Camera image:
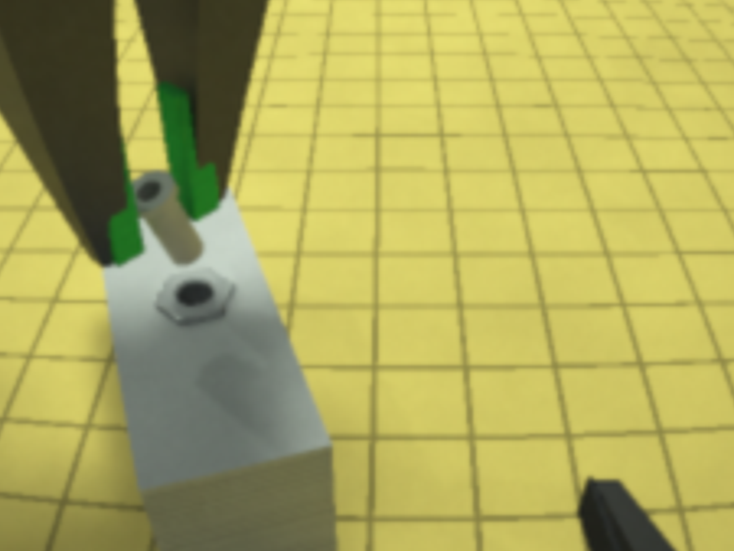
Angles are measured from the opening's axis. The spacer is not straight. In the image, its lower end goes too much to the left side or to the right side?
right
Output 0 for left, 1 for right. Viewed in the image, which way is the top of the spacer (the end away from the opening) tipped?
0
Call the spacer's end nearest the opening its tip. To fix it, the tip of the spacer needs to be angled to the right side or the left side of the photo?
It needs to be angled to the left side.
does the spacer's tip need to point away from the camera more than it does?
no
